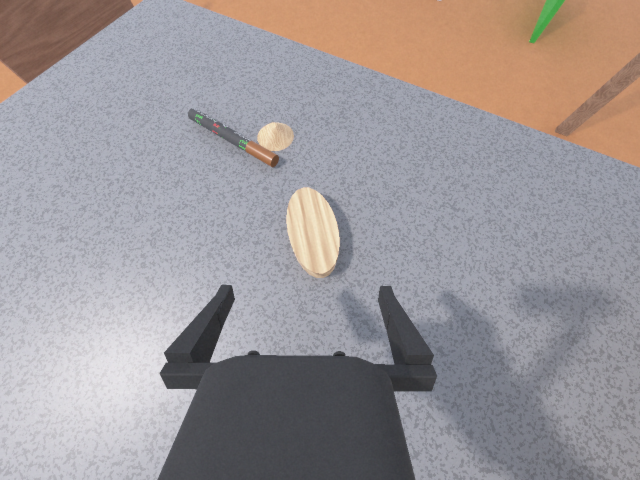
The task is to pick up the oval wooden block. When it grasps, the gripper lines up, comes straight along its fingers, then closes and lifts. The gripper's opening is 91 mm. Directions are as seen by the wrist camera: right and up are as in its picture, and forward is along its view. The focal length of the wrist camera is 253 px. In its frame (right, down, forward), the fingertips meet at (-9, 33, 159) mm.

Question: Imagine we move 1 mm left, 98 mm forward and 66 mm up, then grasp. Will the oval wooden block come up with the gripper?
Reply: No.
